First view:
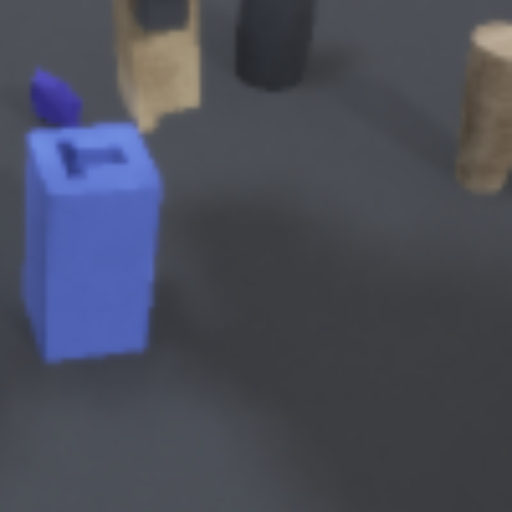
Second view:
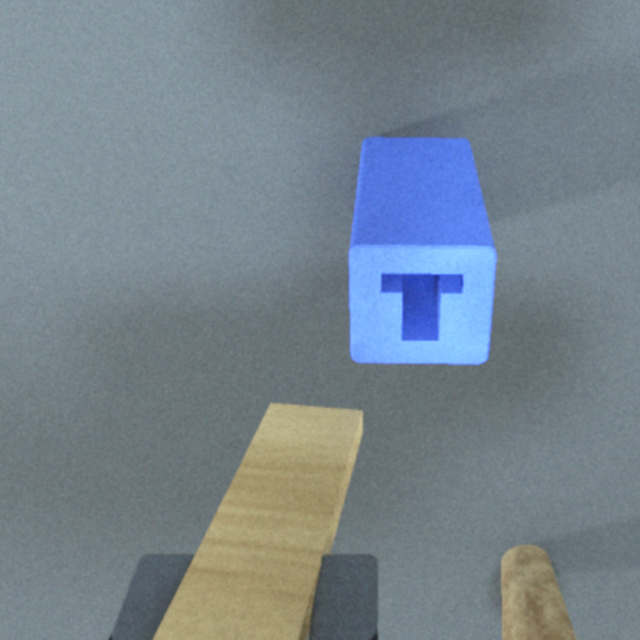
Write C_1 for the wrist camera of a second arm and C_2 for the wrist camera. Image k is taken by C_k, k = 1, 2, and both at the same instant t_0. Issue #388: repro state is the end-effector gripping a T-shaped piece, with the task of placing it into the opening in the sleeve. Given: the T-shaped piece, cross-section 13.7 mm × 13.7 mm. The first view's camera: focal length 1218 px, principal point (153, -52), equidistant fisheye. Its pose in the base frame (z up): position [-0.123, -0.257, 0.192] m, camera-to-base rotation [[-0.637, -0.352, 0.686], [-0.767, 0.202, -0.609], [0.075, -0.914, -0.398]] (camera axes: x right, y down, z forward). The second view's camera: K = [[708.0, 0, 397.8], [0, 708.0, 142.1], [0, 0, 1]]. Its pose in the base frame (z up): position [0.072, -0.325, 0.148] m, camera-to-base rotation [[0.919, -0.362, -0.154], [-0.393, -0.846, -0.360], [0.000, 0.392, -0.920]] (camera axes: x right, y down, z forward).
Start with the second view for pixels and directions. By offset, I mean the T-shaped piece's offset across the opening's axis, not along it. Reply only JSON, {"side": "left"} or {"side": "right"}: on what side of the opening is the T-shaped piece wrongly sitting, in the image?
{"side": "left"}

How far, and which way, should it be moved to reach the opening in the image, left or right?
15.5 mm right

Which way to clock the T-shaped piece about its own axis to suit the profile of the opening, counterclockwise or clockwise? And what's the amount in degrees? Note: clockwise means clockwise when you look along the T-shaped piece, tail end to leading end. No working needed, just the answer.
clockwise, 1°

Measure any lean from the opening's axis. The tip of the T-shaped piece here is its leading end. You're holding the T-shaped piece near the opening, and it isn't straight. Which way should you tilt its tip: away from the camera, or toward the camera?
toward

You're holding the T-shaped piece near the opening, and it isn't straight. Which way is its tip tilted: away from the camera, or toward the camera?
away

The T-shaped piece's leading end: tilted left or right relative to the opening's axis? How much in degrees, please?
right, 7°

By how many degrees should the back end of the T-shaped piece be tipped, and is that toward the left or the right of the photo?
7°, toward the right.

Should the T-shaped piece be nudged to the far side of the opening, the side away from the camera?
No

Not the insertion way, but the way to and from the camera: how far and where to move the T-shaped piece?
9.7 mm closer to the camera
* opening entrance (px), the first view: (93, 157)
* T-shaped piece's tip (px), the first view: (162, 105)
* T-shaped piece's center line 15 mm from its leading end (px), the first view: (158, 45)
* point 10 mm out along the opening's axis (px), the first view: (95, 117)
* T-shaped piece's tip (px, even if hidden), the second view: (318, 444)
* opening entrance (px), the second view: (421, 307)
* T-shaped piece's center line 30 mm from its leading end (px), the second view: (254, 622)
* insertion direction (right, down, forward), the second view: [0.00, -0.39, 0.92]
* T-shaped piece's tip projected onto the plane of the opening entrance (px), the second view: (330, 349)
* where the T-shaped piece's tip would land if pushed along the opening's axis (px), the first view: (153, 195)

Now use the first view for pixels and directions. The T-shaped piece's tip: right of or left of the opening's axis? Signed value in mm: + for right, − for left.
13.3
